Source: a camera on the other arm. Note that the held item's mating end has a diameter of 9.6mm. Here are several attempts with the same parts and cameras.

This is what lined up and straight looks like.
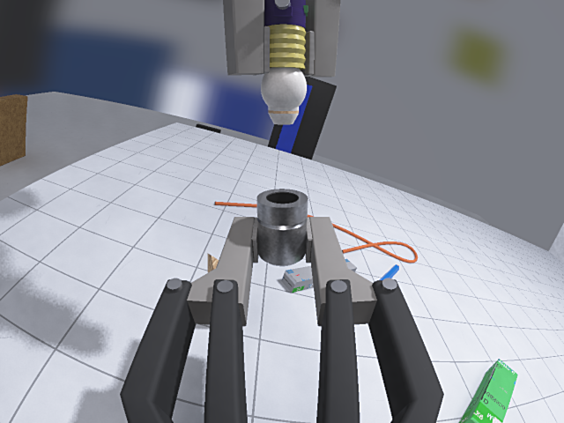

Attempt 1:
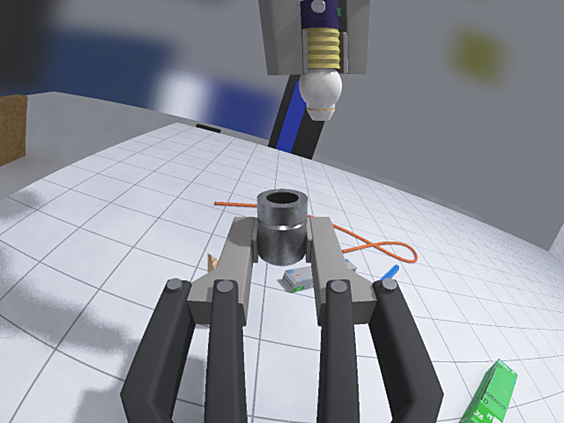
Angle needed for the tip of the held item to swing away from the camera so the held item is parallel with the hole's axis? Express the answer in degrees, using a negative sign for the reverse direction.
-5
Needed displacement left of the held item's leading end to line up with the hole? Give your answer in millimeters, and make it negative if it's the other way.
+12.6
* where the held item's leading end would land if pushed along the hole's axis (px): (317, 191)
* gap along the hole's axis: 26.8 mm

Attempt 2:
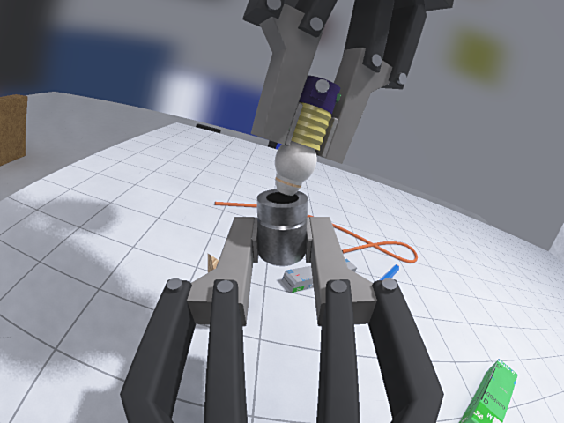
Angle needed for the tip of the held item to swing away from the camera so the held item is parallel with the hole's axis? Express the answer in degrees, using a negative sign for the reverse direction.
+9
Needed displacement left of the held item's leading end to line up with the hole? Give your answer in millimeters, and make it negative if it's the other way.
+0.8
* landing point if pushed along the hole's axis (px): (284, 195)
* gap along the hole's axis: 1.2 mm

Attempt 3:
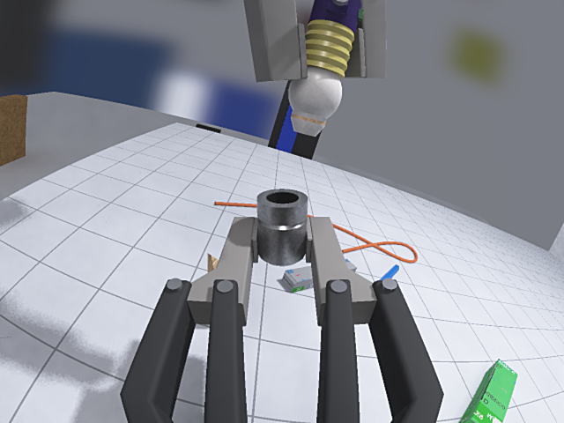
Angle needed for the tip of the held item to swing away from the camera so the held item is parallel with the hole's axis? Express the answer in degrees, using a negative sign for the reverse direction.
+6
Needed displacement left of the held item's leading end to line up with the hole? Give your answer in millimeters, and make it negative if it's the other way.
+6.5
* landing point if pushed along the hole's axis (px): (301, 214)
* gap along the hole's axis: 24.7 mm

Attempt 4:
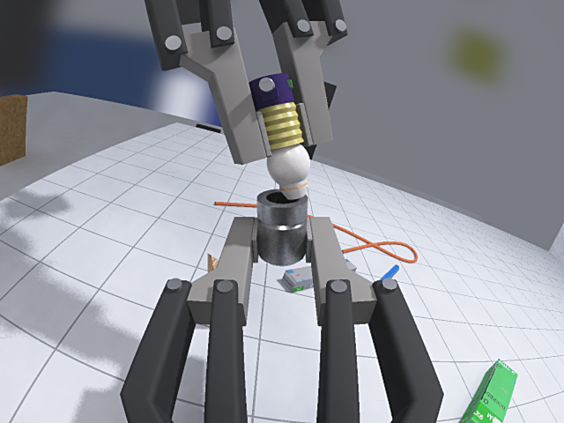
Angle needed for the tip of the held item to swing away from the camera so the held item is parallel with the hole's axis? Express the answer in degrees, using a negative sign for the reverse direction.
+7
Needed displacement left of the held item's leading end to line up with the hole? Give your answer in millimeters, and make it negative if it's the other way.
+4.7
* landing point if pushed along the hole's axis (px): (295, 199)
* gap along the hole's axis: 1.0 mm

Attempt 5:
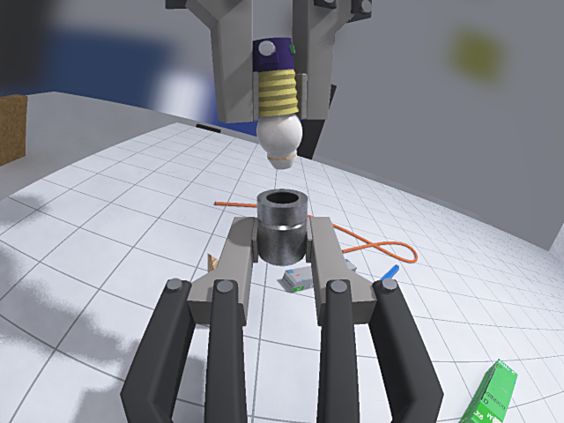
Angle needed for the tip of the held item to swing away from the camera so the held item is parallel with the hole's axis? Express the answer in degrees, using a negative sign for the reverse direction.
-3
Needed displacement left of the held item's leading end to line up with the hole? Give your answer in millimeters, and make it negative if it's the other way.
+0.1
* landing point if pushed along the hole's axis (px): (282, 199)
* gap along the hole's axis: 11.6 mm

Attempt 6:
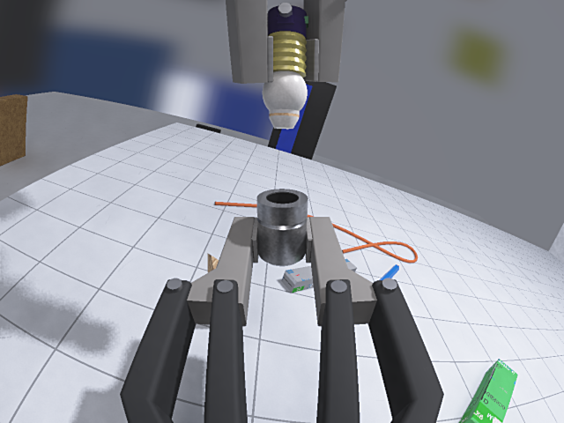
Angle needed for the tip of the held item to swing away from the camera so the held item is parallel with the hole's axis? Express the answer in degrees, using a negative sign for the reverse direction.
+12
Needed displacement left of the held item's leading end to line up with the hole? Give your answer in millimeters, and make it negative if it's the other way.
+0.1
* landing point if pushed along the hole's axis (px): (282, 197)
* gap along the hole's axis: 24.3 mm

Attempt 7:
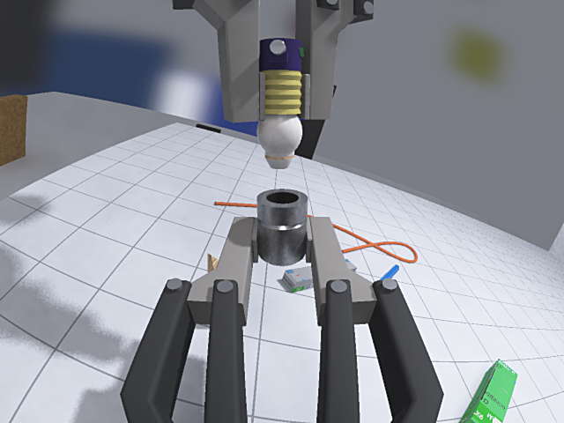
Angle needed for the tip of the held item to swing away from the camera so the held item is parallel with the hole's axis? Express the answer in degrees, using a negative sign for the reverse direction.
0
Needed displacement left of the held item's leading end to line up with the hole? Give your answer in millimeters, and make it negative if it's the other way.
-1.2
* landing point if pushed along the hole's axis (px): (279, 198)
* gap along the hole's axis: 11.4 mm
